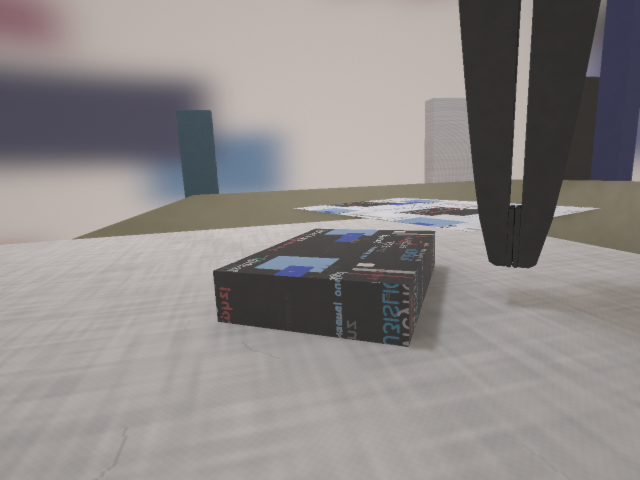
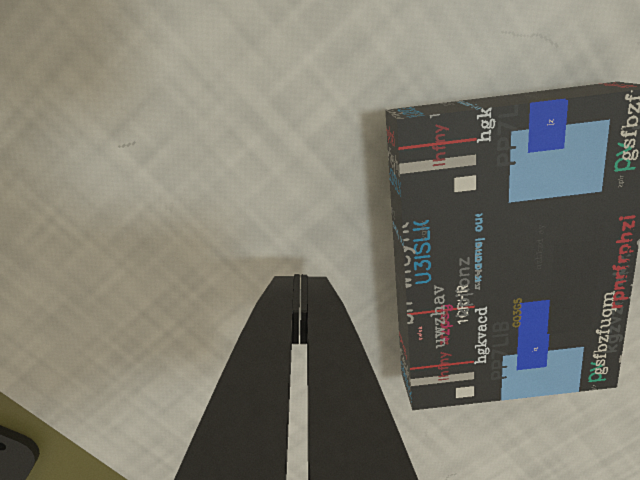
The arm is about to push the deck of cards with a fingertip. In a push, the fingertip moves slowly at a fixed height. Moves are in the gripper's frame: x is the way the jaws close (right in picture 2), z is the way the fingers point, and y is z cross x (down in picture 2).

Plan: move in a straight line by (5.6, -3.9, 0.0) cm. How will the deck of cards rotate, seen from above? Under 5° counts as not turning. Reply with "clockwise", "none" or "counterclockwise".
clockwise
